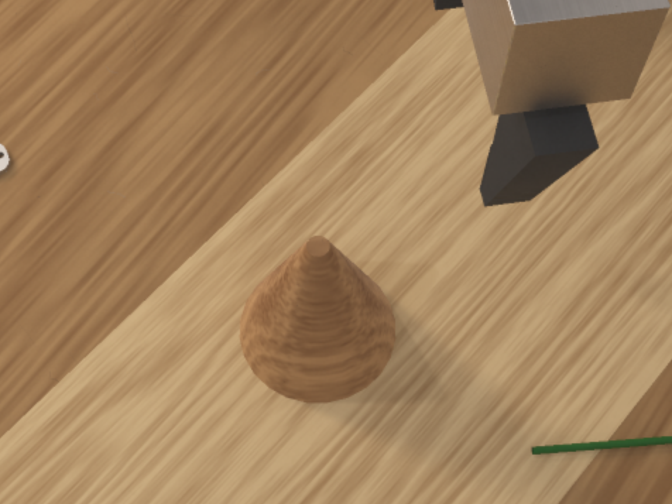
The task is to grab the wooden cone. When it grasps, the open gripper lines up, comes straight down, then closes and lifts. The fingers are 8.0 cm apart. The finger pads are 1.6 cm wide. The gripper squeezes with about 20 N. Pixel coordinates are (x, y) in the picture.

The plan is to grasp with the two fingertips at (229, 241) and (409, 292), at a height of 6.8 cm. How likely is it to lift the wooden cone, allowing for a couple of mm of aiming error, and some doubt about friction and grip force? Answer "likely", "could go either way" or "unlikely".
likely
